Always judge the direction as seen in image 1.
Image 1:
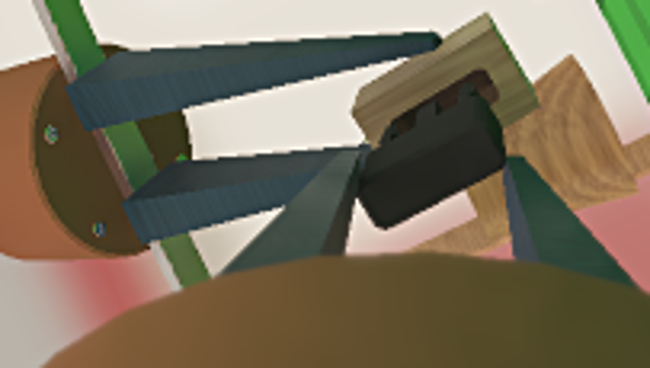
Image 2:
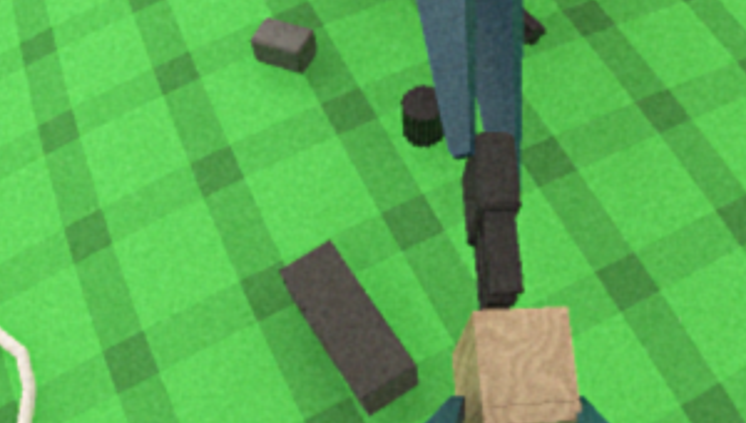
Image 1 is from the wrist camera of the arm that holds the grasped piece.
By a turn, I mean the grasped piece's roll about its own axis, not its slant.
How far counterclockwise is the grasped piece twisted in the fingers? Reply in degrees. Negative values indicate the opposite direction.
31.5

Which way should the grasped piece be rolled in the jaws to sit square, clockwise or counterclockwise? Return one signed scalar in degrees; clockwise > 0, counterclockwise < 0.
31.5
